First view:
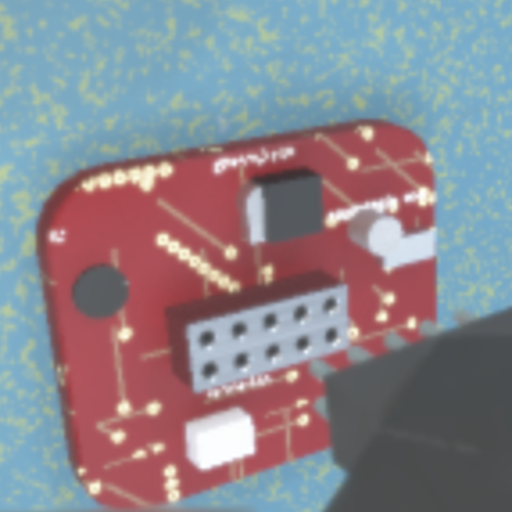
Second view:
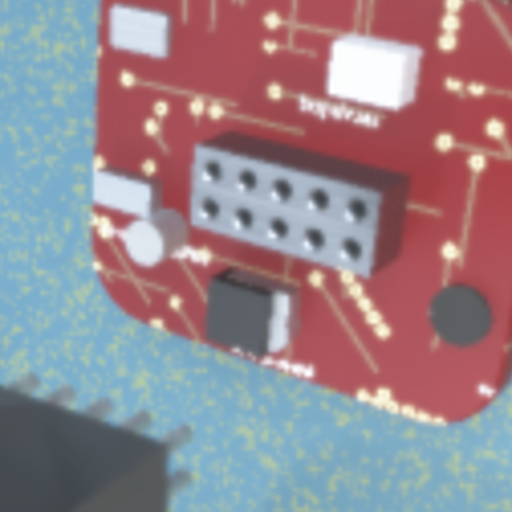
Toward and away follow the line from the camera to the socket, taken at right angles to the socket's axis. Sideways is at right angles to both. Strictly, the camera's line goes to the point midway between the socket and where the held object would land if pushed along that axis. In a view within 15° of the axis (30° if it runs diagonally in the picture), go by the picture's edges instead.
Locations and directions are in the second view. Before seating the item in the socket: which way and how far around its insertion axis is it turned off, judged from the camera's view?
counterclockwise 3°
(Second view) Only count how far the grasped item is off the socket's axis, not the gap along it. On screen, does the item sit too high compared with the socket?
No
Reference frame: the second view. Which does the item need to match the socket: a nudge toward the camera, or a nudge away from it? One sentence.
It needs a nudge toward the camera.
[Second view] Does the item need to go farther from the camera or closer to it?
Closer to the camera, by 6.2 mm.
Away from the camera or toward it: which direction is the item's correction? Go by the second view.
Toward the camera.
